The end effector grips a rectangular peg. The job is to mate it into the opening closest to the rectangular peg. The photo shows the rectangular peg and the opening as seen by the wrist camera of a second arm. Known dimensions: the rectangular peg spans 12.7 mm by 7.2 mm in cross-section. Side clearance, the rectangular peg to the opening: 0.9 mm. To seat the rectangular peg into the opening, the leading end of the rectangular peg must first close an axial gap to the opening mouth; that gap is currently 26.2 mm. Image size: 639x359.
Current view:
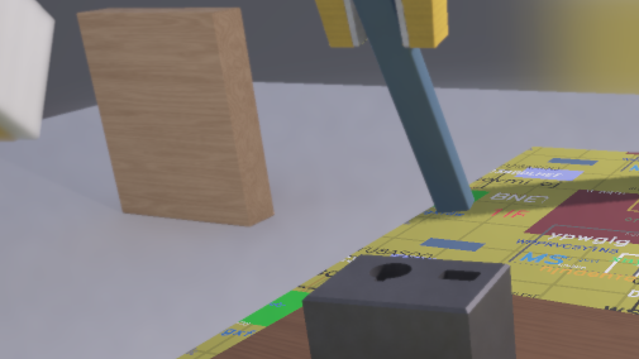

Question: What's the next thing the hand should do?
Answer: Swing the rectangular peg's top 14° to the right and 14° further from the camera, pivoting on its leading end. Move the rectangular peg 0.8 mm to the left. Then push it straight in.
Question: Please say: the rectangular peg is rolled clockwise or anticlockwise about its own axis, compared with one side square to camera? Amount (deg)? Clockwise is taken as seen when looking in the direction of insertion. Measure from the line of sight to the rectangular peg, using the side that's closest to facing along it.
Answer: 29° clockwise
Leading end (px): x=455, y=205
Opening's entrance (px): x=459, y=275
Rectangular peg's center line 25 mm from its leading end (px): x=432, y=145
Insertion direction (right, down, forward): [0.05, 0.92, 0.38]
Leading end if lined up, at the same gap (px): x=453, y=205
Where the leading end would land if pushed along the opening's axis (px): x=461, y=275
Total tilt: 20°
